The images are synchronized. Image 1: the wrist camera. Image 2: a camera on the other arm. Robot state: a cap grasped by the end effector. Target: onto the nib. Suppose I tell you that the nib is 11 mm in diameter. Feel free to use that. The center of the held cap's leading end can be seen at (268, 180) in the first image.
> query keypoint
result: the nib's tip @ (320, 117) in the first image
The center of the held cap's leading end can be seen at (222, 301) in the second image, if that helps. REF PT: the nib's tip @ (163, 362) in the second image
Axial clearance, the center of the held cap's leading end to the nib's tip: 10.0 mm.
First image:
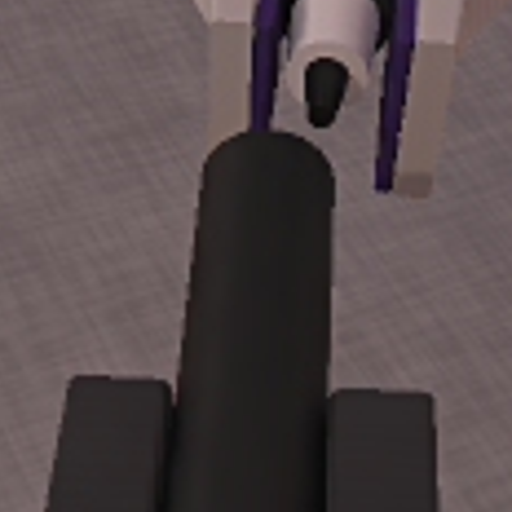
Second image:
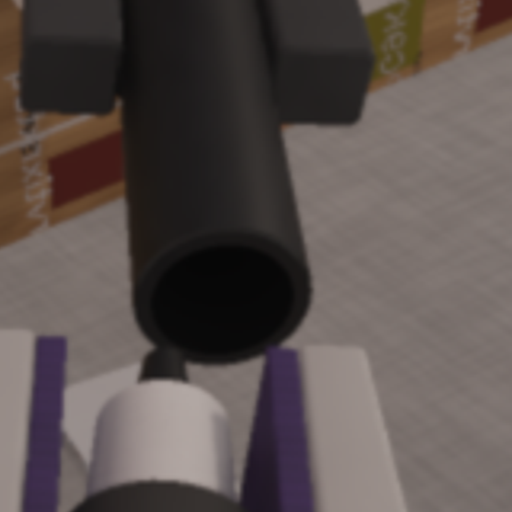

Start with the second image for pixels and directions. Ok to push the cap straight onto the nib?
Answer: No. Swing the cap's tail end 4° right, pivoting on its leading end. Move the cap 4.6 mm left and 2.2 mm to the near side. Then guide it straight on.
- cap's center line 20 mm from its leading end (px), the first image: (258, 310)
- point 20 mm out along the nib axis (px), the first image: (303, 235)
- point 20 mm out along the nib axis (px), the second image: (167, 210)
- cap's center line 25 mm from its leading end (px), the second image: (200, 134)
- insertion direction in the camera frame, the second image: [-0.11, 0.72, -0.69]
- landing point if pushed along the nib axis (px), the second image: (223, 383)
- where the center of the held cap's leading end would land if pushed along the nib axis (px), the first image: (278, 124)
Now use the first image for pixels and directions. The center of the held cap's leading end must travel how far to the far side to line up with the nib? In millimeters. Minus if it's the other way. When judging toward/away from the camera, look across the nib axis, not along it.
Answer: -2.0
